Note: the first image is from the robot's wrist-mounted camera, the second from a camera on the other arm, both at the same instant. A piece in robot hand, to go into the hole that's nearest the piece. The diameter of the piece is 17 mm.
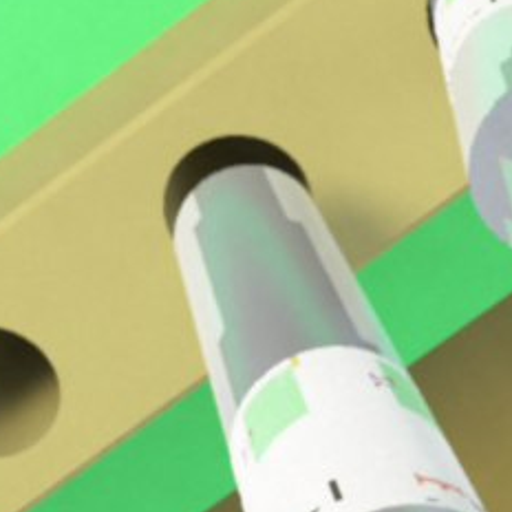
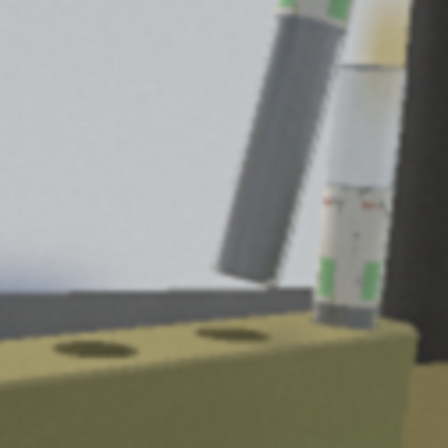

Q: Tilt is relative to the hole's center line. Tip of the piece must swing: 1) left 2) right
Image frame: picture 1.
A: 2
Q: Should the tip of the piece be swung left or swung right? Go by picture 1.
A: It should be swung right.
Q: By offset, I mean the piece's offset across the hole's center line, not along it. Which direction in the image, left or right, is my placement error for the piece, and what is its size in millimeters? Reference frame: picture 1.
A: Right, 2 mm
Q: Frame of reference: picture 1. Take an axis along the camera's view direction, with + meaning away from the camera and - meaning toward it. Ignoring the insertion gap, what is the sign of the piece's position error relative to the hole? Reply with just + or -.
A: -
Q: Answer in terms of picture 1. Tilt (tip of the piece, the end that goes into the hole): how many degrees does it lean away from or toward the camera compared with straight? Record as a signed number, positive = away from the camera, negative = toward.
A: 4°
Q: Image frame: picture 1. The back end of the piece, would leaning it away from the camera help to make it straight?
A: Yes
